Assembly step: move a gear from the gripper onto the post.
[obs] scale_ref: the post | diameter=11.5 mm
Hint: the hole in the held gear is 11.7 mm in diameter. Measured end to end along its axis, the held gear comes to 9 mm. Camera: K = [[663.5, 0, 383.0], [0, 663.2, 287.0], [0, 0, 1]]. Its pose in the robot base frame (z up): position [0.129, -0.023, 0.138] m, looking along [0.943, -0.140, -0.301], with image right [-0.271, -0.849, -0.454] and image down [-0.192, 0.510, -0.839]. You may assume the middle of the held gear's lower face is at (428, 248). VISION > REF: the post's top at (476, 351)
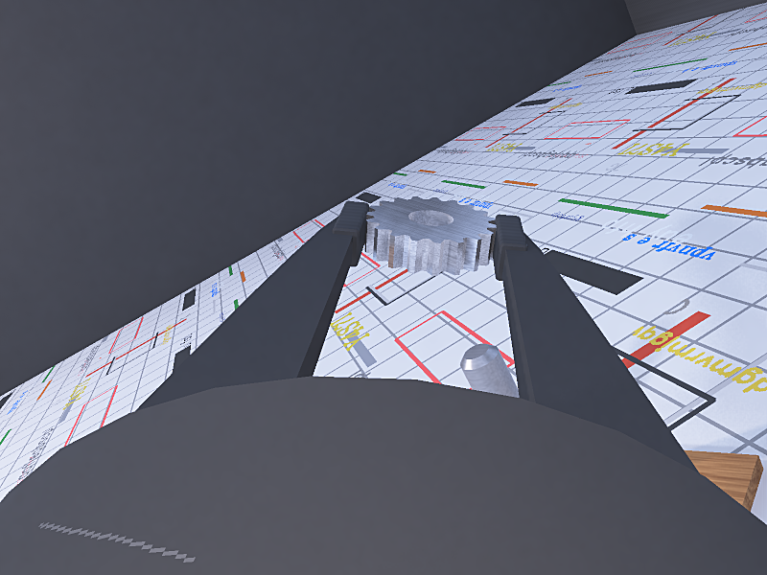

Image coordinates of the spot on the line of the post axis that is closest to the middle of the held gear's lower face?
(426, 254)
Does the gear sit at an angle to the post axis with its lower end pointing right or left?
Left
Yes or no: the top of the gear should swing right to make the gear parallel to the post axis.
No
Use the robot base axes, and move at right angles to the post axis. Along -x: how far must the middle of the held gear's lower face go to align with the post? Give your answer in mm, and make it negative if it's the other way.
4.4
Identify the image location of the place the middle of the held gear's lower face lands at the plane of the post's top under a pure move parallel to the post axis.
(476, 342)
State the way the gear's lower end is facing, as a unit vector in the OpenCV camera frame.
[-0.06, 0.90, 0.44]
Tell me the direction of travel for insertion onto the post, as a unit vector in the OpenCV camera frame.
[0.45, 0.84, 0.30]
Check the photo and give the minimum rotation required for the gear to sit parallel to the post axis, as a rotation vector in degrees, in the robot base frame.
[-27, 16, 0]
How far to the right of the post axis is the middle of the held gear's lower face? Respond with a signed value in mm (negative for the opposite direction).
1.1
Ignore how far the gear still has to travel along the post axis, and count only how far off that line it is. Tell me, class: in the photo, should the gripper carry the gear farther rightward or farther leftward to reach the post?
It should carry it farther leftward.
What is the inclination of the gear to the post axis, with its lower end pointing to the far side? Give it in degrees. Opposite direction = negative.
10
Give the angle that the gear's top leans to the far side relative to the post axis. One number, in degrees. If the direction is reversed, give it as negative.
-10
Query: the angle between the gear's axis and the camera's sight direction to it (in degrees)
68°
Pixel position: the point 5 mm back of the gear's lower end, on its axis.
(429, 230)
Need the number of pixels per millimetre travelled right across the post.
3.7
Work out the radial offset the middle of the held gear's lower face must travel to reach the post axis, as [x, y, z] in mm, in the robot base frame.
[-4.4, 2.2, 0.0]
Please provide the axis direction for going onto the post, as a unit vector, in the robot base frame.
[0.00, 0.00, -1.00]
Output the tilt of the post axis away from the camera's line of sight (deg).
64°
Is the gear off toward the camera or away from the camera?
away from the camera
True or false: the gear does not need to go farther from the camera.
True
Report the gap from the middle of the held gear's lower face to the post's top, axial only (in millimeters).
30.9 mm
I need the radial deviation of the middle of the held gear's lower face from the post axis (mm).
4.9 mm
